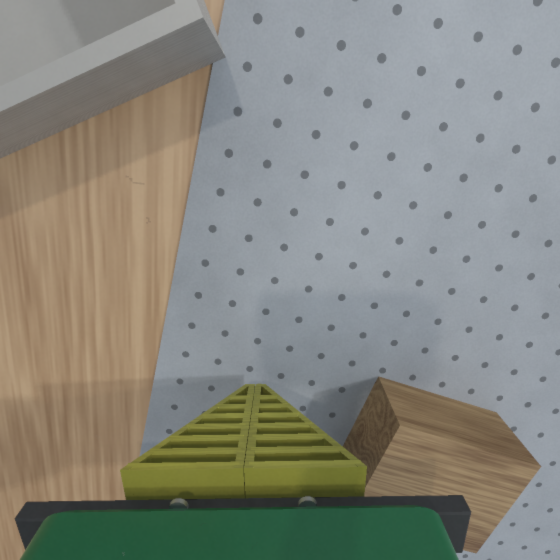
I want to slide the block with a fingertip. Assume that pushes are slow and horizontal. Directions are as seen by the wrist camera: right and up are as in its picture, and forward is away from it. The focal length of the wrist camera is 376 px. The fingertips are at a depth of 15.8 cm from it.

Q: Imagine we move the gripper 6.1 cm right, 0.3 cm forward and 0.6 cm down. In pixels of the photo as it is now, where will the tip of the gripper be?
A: [398, 412]

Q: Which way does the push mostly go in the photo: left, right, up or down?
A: right

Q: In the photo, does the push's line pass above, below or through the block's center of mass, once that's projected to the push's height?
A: Above it

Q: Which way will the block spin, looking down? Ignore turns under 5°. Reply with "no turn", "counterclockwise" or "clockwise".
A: clockwise
